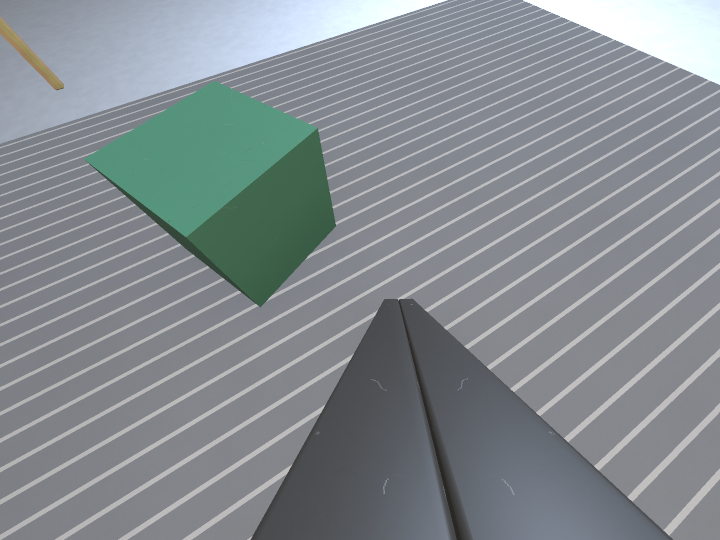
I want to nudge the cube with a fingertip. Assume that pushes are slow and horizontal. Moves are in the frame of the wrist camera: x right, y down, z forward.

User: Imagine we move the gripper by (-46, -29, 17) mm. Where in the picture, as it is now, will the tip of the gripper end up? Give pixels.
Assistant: (279, 238)

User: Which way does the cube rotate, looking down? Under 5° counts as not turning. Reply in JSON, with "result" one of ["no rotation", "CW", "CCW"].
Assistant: {"result": "no rotation"}
